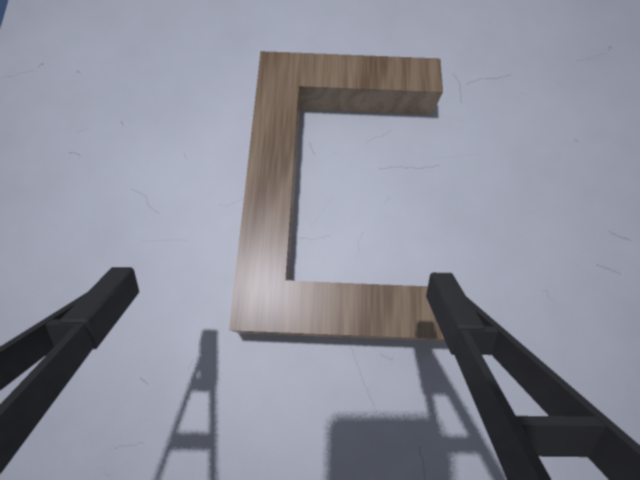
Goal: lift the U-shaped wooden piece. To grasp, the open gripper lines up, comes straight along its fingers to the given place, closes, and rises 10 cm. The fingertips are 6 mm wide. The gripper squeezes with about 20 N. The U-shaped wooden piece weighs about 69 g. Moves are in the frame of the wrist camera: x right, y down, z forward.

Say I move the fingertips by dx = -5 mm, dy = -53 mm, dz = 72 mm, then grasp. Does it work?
Yes.

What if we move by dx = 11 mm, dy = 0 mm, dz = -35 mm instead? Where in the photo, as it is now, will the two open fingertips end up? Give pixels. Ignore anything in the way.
[104, 298] and [530, 305]

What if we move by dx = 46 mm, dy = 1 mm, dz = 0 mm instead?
[293, 283] and [582, 288]

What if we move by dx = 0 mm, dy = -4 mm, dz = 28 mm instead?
[175, 261] and [405, 264]

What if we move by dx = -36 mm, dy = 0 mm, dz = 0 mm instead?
[15, 279] and [305, 284]
